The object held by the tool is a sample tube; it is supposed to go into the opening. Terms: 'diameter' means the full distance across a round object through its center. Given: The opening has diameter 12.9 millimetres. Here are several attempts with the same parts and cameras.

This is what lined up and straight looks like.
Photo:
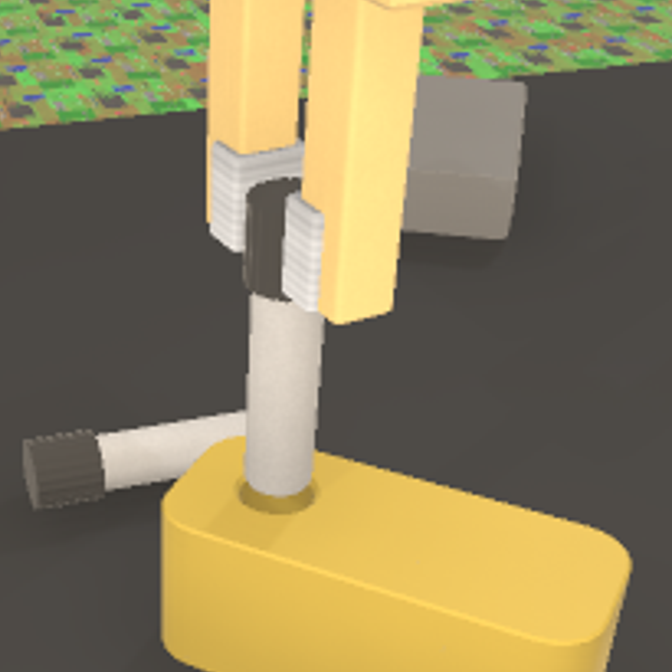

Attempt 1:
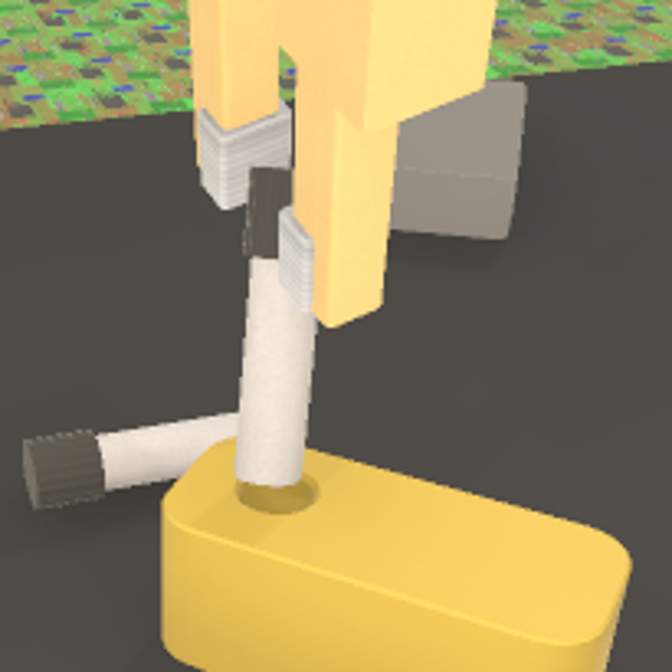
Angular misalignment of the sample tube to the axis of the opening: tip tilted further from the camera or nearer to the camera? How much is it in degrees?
21° nearer
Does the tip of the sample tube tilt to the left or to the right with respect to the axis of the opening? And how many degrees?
2° left
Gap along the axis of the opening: 3.0 mm

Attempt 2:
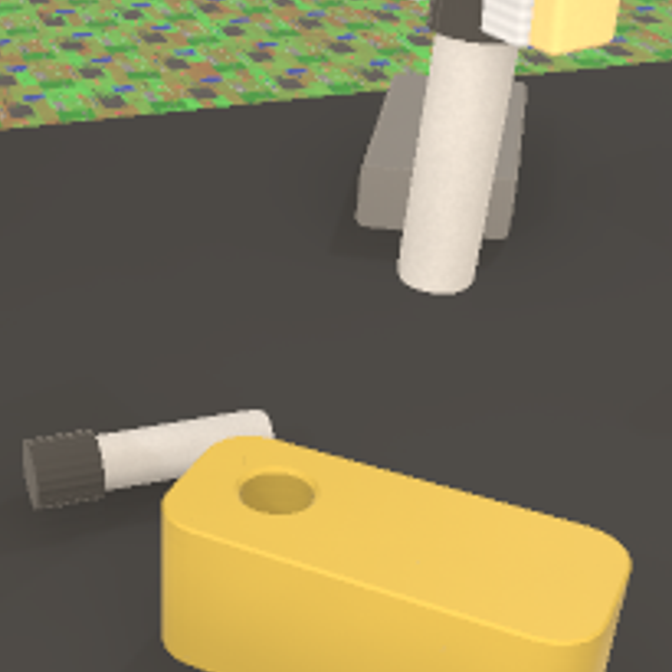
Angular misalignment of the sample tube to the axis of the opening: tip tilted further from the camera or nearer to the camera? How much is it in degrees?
2° nearer
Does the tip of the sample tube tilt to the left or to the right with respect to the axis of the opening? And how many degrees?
3° left
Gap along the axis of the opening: 41.0 mm

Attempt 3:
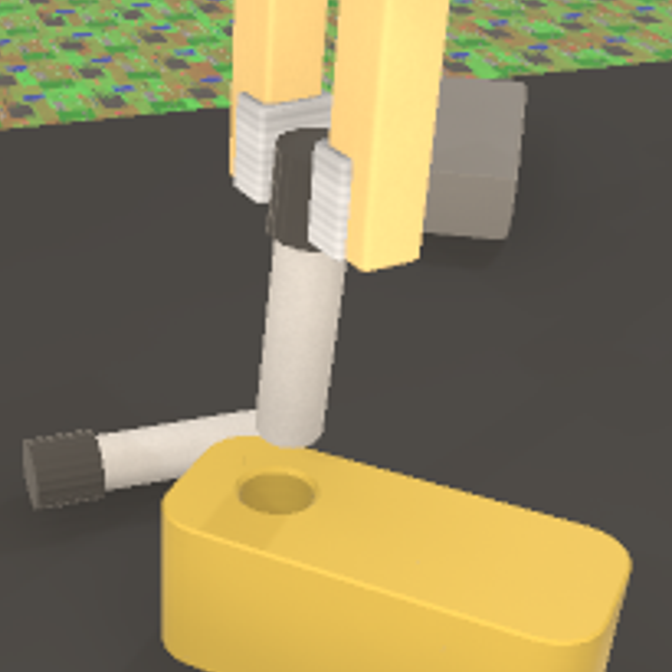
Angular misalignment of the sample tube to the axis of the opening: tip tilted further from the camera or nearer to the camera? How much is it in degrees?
1° further
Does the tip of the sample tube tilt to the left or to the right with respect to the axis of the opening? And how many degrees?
3° left
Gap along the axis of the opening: 8.4 mm

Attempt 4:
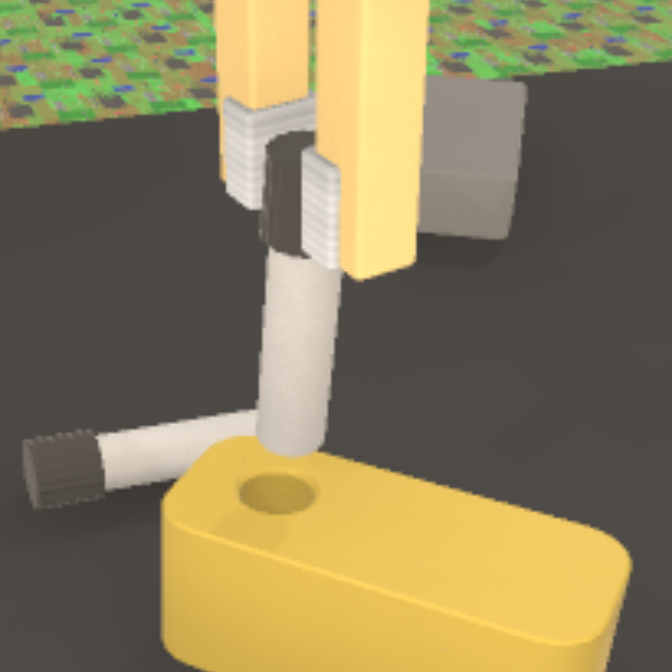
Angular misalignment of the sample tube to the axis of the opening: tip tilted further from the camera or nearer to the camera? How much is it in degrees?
1° further
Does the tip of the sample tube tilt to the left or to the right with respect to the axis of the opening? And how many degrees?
1° left
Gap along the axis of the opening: 9.7 mm
